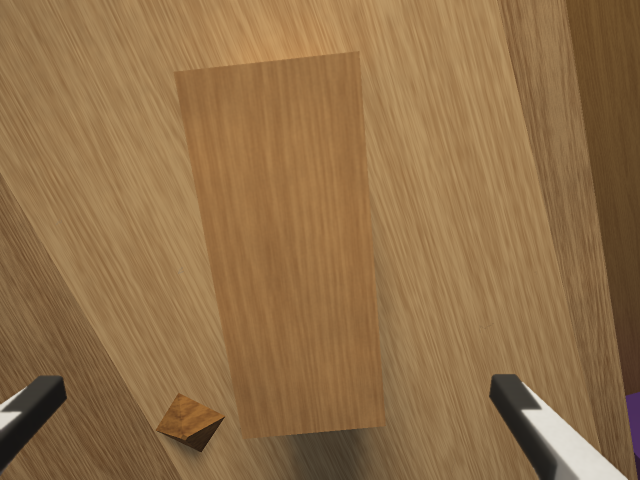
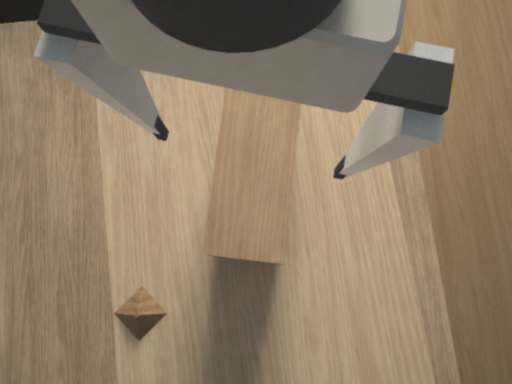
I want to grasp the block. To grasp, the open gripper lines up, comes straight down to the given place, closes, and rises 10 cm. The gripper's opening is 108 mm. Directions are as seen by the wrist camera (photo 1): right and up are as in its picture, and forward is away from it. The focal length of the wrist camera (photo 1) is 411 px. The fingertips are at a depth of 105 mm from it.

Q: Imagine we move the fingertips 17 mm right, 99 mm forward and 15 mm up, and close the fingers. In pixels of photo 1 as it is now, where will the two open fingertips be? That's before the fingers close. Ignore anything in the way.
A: [224, 284] and [441, 284]

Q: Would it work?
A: Yes.

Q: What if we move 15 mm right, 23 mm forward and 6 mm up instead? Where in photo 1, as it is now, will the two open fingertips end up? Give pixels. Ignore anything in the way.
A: [160, 339] and [506, 338]
